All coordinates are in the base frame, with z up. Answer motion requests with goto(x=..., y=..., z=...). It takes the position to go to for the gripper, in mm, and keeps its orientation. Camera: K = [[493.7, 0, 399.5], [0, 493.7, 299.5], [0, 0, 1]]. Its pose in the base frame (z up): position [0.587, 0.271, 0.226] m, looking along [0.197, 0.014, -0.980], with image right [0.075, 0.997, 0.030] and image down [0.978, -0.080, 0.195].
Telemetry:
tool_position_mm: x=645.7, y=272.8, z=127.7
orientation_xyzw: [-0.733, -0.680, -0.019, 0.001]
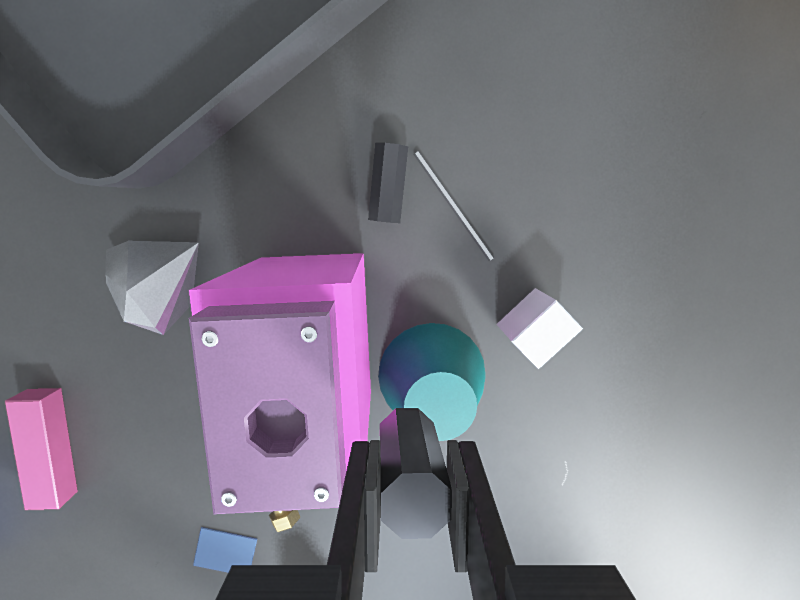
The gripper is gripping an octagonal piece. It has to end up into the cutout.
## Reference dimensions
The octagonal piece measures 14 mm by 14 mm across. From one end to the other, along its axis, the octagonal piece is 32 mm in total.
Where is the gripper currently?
x=645.7, y=272.8, z=127.7
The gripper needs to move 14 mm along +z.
goto(x=645.7, y=272.8, z=141.7)
